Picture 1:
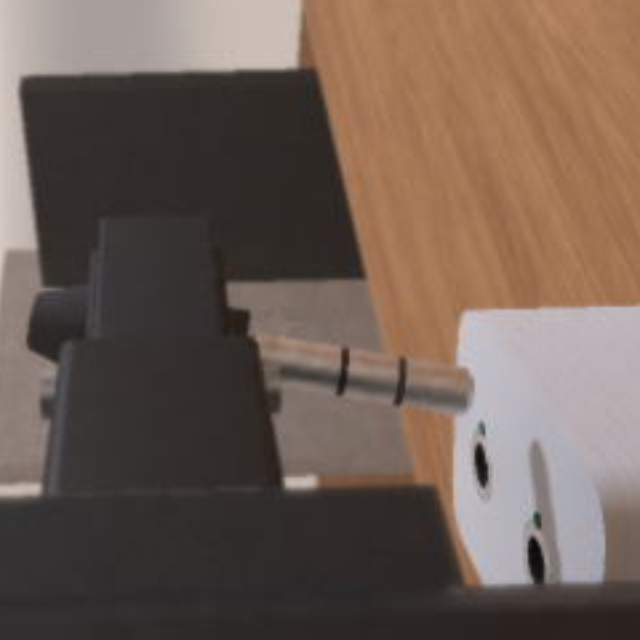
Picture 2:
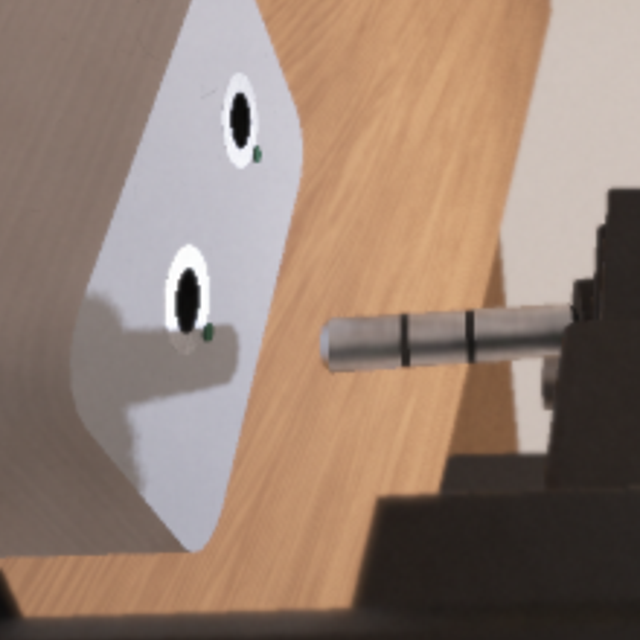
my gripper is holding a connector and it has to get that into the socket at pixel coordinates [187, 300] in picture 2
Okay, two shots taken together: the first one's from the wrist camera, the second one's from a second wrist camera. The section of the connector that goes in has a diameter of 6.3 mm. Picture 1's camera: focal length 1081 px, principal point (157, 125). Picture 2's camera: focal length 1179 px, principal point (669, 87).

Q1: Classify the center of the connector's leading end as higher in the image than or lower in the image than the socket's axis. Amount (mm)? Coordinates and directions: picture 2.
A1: 5.2 mm lower

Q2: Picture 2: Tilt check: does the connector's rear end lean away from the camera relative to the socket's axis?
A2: Yes

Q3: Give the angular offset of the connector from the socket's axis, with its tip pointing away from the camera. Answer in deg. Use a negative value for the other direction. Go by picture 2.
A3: -11

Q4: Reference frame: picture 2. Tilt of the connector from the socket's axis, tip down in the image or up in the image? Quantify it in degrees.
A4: 2° down

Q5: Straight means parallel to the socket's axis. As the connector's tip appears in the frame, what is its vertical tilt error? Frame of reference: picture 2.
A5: Tip tilted down

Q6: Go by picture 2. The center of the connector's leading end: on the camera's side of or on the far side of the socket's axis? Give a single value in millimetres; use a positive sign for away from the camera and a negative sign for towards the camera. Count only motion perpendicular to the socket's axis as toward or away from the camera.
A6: 21.2

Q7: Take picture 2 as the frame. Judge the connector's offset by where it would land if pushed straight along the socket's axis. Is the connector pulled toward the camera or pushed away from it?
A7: pushed

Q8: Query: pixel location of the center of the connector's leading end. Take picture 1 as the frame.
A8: (470, 393)

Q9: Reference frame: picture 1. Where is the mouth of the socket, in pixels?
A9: (536, 562)

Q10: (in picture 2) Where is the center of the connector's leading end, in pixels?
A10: (322, 346)

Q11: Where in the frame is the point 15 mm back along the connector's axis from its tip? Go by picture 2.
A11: (452, 337)

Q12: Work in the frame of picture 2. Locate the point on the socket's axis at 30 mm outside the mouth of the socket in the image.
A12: (487, 292)

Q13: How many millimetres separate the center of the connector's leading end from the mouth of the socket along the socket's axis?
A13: 7.5 mm

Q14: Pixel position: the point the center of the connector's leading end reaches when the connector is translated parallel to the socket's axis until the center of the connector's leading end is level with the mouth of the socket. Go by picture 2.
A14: (258, 347)

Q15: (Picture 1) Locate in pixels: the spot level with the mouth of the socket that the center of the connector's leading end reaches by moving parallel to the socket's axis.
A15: (527, 391)

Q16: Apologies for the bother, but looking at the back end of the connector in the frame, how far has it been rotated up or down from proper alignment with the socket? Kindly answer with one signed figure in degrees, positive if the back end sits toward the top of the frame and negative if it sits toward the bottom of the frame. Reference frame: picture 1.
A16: +11°
